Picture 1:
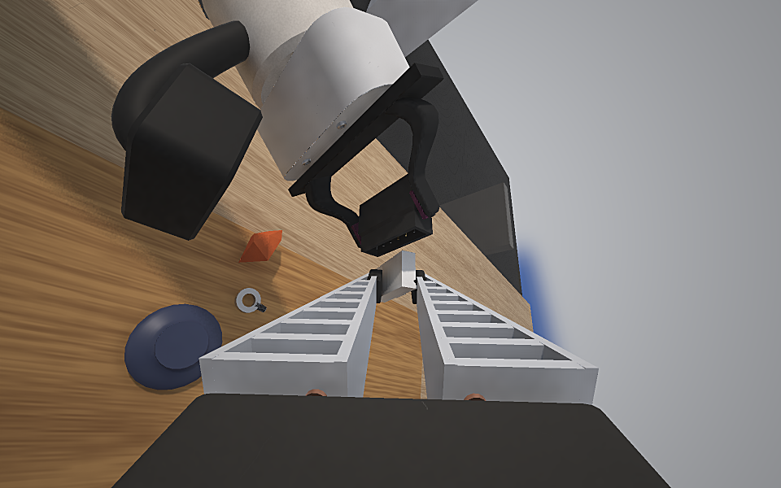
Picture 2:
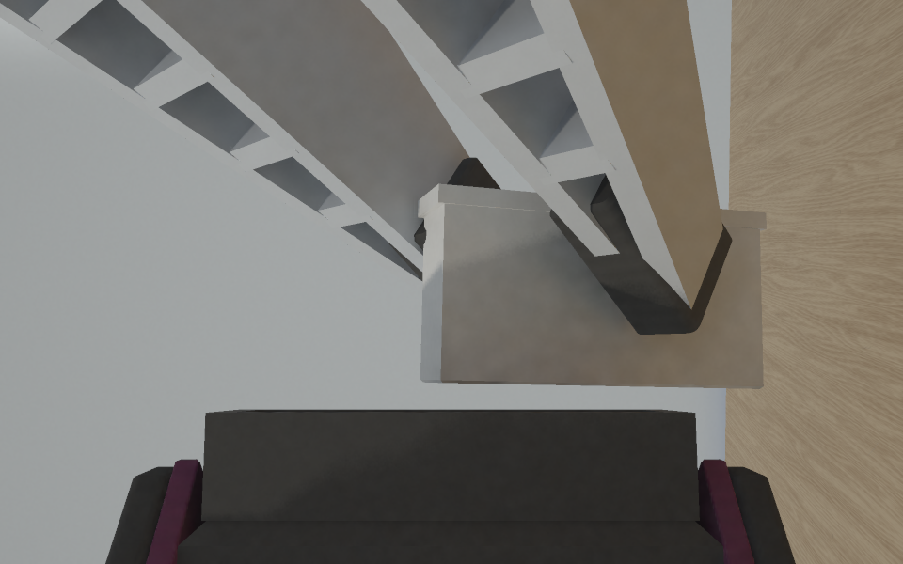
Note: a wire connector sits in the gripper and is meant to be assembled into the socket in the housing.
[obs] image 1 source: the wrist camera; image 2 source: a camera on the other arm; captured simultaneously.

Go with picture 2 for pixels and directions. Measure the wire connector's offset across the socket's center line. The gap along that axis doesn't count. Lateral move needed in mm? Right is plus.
-15.1 mm
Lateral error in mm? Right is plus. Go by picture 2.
15.1 mm
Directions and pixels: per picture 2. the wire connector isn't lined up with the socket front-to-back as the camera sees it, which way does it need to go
forward, toward the camera
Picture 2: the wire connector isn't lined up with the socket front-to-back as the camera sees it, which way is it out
back, away from the camera
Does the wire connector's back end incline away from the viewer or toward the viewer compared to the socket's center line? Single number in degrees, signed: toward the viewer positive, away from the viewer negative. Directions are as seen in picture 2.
+1
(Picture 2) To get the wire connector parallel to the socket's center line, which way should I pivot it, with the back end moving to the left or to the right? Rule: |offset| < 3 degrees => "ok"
ok
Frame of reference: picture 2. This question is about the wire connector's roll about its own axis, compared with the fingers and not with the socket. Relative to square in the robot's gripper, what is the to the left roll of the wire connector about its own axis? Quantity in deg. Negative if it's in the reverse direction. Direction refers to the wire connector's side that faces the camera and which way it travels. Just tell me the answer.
+27
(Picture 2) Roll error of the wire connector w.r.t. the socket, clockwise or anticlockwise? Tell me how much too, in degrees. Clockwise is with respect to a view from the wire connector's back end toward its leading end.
Anticlockwise, 16 degrees
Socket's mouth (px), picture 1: (394, 243)
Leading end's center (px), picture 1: (393, 261)
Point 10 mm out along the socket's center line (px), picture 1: (394, 260)
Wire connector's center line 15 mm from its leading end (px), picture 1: (392, 285)
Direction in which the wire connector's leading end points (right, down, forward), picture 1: [0.02, -0.92, 0.40]
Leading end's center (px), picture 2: (594, 385)
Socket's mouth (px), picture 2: (450, 410)
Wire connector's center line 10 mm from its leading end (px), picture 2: (594, 298)
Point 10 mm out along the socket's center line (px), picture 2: (450, 308)
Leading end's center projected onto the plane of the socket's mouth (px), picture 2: (594, 407)
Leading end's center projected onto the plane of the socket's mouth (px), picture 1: (393, 258)
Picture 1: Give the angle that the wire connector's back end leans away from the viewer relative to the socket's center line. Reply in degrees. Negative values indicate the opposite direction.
0
